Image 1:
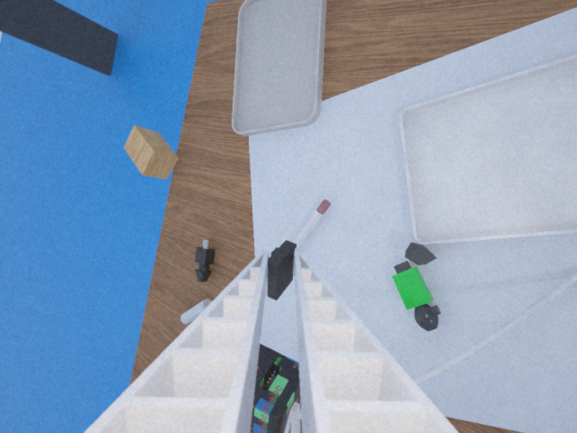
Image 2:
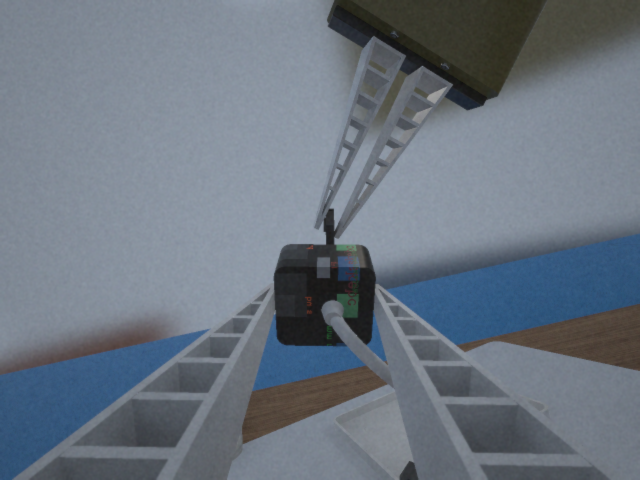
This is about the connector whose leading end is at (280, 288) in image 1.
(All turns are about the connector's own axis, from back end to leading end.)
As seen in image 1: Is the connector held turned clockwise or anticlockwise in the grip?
clockwise
